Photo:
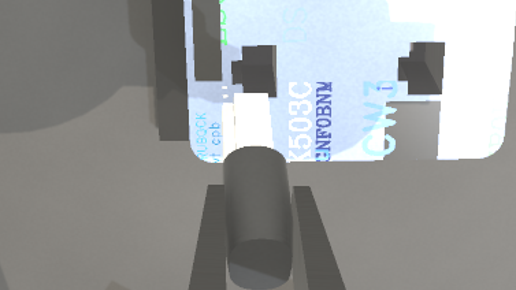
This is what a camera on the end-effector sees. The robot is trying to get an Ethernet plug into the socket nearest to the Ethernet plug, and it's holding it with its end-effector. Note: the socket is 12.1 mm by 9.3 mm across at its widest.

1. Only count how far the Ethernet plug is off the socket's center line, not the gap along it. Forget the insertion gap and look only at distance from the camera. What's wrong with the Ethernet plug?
Too far from the camera.
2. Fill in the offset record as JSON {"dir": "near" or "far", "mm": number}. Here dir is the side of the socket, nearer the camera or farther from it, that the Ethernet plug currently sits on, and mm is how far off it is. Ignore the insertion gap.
{"dir": "far", "mm": 4.8}
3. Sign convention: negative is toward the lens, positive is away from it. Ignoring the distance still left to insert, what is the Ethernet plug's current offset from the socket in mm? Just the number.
4.8
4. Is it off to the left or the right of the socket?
left
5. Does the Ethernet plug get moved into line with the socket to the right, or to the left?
right
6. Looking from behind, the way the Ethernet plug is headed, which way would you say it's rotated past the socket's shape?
Clockwise.
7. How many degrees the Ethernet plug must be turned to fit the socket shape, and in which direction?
2.5° counterclockwise
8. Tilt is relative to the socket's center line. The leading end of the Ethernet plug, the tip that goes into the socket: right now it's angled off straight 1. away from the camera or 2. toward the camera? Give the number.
2
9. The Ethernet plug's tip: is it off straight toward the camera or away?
Toward, by 14.8°.
